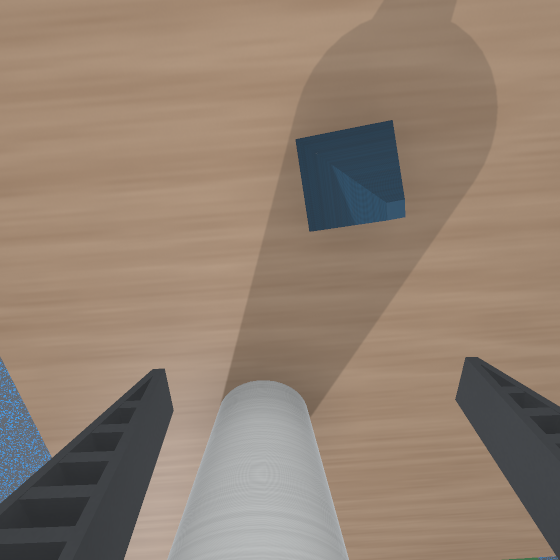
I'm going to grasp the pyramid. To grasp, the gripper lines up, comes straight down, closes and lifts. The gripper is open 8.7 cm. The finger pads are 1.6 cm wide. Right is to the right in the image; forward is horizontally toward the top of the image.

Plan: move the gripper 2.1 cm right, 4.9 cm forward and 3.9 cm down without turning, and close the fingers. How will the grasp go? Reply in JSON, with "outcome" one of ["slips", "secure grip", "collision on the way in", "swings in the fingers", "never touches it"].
{"outcome": "secure grip"}

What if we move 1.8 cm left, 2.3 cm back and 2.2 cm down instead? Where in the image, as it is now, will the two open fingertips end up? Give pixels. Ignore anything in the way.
(145, 396) and (370, 388)

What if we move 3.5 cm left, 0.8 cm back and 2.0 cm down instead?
(91, 370) and (332, 361)
